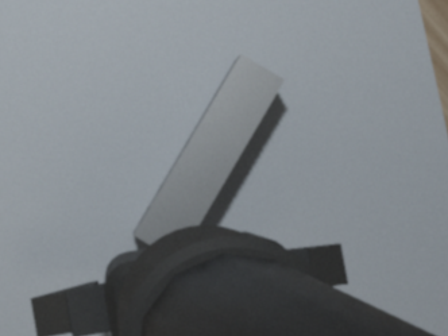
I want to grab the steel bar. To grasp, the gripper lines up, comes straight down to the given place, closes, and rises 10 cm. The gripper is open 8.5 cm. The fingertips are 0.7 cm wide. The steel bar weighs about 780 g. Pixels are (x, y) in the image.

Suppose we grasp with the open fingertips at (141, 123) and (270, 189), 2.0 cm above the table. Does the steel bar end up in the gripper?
Yes.
